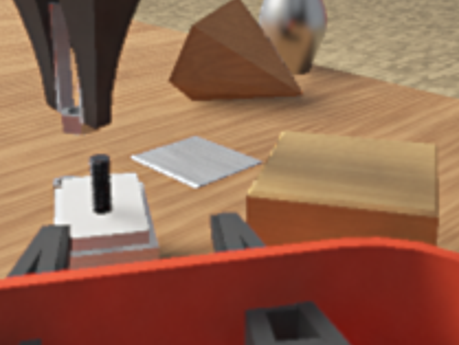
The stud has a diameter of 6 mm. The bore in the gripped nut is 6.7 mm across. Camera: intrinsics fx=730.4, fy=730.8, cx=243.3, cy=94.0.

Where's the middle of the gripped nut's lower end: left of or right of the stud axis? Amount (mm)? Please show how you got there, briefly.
Lower end at (81, 129), stud at (99, 157)
Gap along the axis ≈ 9.4 mm
Pushed straight on, it lands at (83, 162)
Its miss has a component of 16.4 px left
Scale that way ≈ 3.78 px/mm
Offset = 16.4 / 3.78 = 4.3 mm
Final answer: left, 4.3 mm

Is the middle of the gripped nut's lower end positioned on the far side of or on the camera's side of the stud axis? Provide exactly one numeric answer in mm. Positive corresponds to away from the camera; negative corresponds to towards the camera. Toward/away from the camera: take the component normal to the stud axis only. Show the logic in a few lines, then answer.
Lower end at (81, 129), stud at (99, 157)
Gap along the axis ≈ 9.4 mm
Pushed straight on, it lands at (83, 162)
Its miss has a component of 3.6 px towards the camera
Scale that way ≈ 1.39 px/mm
Offset = 3.6 / 1.39 = 2.6 mm
Final answer: -2.6
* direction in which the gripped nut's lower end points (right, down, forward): [-0.02, 0.96, 0.26]
